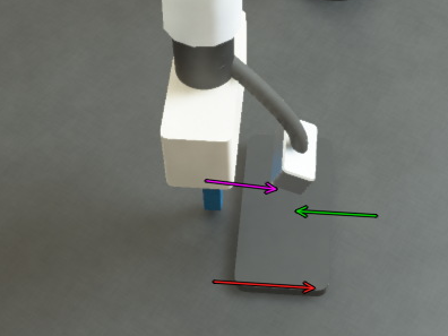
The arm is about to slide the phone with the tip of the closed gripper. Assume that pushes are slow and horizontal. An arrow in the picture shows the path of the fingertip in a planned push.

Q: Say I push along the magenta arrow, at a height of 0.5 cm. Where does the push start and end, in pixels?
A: From [206, 180] to [275, 189]

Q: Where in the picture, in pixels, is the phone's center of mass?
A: [285, 210]

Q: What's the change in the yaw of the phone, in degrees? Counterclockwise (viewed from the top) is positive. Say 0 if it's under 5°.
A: -16
